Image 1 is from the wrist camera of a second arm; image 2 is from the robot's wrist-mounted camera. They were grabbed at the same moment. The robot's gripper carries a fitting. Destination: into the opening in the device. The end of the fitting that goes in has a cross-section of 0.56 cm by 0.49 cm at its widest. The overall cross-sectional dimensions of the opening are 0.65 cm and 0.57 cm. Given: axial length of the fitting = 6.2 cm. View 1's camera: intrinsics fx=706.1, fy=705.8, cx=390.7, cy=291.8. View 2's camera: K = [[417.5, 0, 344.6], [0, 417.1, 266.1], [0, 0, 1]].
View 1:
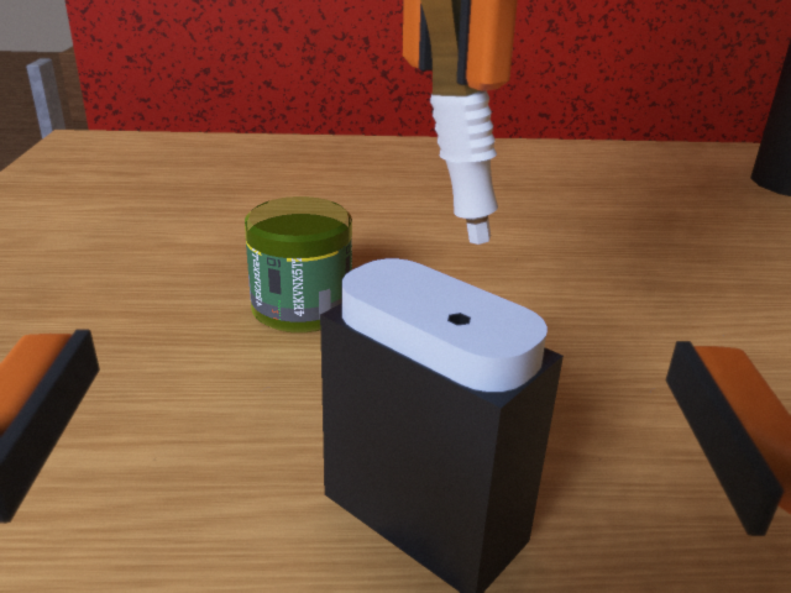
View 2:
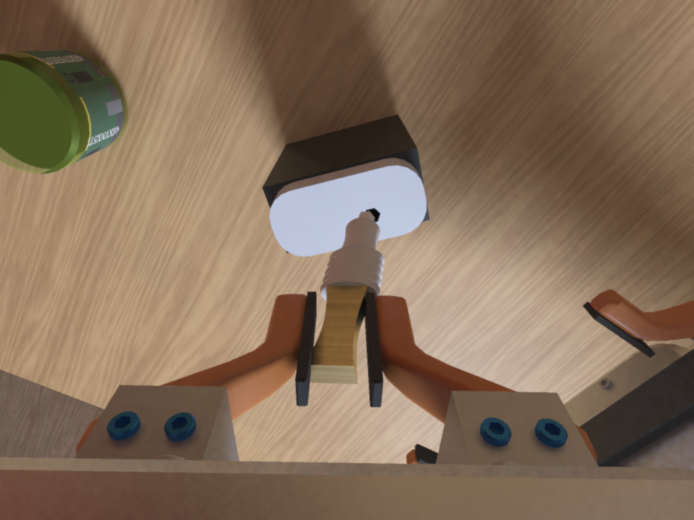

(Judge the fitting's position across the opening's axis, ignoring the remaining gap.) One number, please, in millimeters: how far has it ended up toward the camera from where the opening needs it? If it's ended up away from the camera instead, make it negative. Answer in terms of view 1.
-7.2 mm
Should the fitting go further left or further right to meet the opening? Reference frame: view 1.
left
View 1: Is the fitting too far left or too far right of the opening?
right
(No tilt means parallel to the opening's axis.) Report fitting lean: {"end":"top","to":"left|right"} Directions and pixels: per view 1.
{"end":"top","to":"left"}
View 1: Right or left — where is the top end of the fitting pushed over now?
It is pushed over to the left.
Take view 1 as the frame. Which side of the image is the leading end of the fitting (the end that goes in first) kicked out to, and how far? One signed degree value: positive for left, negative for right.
-13°
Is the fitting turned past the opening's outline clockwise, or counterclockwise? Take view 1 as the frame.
clockwise
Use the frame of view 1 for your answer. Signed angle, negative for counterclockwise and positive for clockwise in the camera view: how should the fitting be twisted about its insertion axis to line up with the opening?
-6°
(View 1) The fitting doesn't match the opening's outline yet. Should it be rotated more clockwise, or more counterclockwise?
It should be rotated more counterclockwise.
